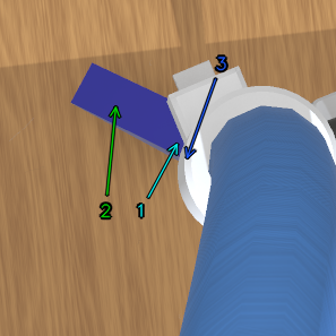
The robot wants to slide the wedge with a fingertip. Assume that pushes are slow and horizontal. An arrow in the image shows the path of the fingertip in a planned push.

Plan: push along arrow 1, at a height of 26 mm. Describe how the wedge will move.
It slides, and turns counterclockwise by about 15° (seen from above).
